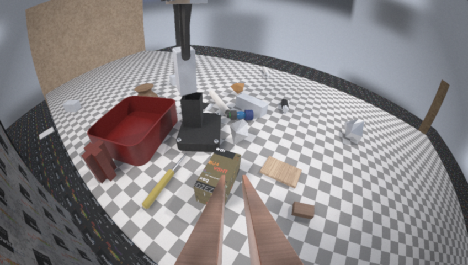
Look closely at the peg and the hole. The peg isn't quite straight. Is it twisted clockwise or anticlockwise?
anticlockwise
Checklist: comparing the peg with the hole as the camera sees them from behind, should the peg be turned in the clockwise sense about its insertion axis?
Yes
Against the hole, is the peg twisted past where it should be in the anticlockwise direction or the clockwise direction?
anticlockwise
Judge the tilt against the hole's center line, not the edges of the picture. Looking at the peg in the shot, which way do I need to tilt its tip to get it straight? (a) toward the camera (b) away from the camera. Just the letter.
a
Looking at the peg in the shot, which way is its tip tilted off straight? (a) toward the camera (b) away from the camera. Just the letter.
b
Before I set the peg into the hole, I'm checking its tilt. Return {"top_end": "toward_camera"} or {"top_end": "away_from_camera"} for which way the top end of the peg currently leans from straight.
{"top_end": "toward_camera"}
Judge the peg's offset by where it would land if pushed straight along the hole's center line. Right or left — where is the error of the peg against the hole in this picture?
Left
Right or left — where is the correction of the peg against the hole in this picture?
Right
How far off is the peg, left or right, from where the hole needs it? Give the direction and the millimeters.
7.2 mm left
